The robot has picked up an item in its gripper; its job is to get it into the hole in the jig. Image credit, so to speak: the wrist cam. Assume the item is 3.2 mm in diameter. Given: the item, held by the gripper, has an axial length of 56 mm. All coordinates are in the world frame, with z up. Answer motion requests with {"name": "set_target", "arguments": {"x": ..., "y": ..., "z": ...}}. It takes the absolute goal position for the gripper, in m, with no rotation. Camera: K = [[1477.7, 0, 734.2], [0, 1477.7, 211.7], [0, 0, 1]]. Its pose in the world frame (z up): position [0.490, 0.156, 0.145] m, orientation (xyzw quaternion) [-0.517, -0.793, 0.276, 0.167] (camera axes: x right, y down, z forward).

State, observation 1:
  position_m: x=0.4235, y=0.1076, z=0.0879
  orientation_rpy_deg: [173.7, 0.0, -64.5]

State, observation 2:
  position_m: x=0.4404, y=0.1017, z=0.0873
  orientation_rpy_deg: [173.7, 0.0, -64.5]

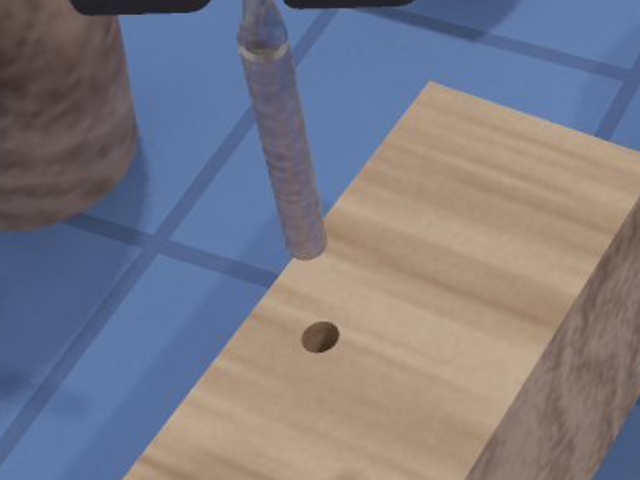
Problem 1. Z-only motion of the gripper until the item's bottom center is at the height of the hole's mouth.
{"name": "set_target", "arguments": {"x": 0.4404, "y": 0.1017, "z": 0.0658}}

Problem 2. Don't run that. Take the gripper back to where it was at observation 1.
{"name": "set_target", "arguments": {"x": 0.4235, "y": 0.1076, "z": 0.0879}}
